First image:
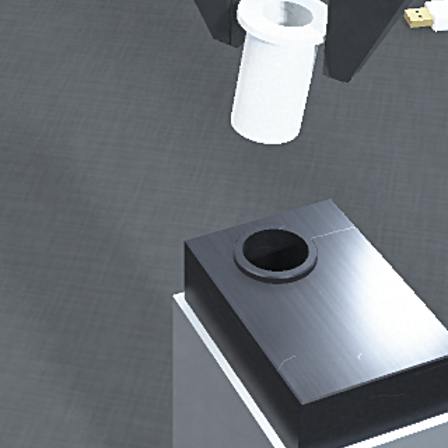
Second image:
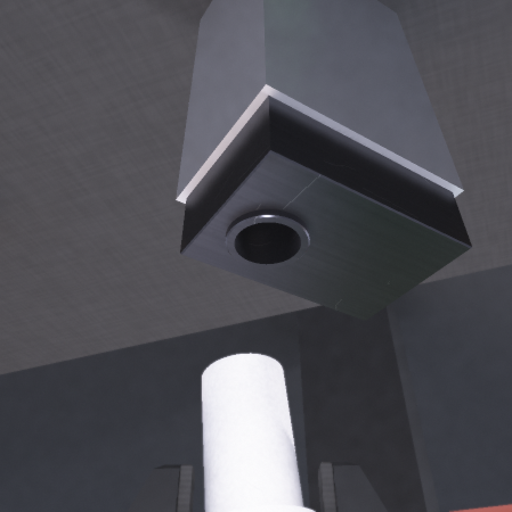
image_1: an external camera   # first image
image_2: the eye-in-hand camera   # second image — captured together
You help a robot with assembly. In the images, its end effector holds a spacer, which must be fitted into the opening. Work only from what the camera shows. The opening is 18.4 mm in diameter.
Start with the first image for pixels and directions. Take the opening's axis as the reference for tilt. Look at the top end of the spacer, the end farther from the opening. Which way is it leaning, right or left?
Right

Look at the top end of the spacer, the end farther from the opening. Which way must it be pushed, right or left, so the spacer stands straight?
Left

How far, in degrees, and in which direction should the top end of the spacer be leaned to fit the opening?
7° to the left

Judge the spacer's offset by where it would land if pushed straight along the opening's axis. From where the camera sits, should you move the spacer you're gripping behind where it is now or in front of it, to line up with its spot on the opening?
In front

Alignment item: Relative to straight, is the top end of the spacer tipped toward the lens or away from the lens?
The top end is tipped 2° away from the lens.

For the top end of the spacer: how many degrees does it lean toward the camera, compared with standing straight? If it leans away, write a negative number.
-2°

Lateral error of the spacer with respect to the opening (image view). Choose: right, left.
Left
